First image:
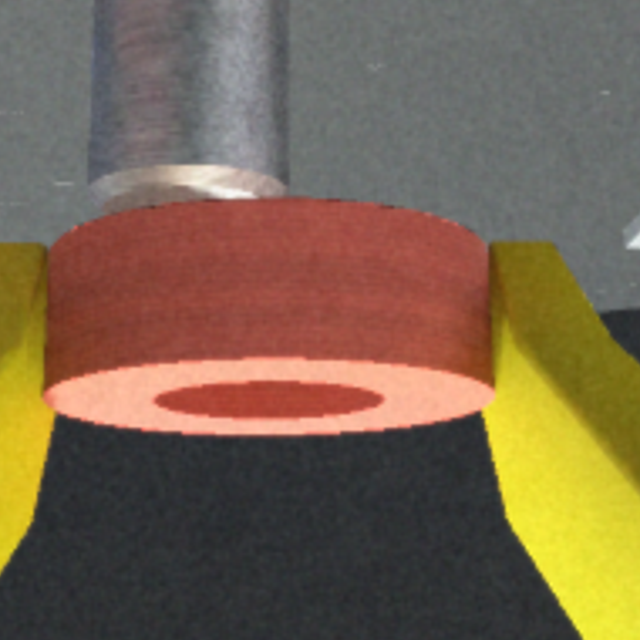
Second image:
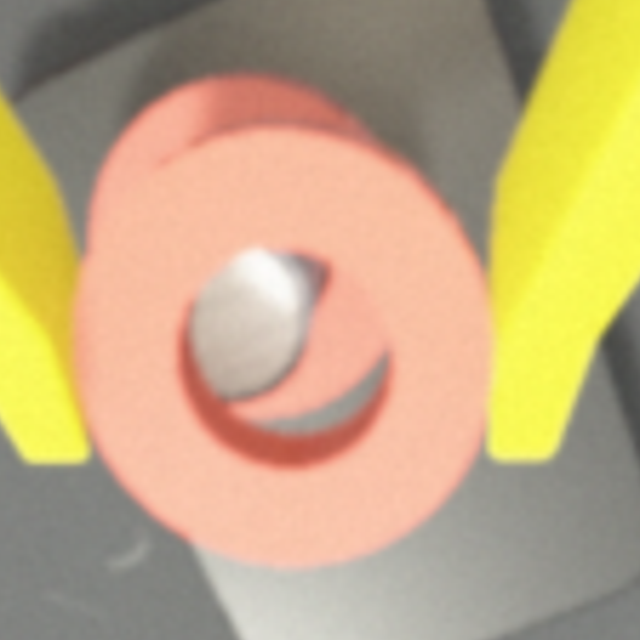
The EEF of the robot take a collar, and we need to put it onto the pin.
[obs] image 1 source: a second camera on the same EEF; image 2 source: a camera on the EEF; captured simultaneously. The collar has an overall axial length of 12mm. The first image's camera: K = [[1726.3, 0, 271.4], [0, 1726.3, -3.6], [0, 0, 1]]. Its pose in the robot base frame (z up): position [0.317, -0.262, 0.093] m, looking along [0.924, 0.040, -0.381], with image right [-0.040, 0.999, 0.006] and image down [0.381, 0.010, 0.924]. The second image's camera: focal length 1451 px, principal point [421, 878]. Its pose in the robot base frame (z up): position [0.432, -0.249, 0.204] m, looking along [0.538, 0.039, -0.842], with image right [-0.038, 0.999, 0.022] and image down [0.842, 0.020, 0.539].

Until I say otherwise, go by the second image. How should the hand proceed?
Move the collar 7.0 mm to the left. Then push it straight on.
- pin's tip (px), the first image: [187, 209]
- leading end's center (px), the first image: [268, 255]
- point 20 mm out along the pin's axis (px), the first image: [184, 444]
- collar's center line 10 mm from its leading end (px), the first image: [268, 371]
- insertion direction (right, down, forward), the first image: [-0.01, -0.92, 0.38]
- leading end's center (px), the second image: [292, 333]
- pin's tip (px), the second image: [223, 319]
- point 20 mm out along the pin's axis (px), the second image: [202, 367]
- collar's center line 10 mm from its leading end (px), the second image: [286, 357]
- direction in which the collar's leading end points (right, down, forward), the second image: [-0.02, -0.54, 0.84]
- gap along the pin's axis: 4.0 mm
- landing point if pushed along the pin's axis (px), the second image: [294, 324]
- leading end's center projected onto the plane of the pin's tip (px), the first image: [268, 210]
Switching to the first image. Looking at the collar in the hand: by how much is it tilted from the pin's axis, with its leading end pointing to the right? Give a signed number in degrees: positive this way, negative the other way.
0
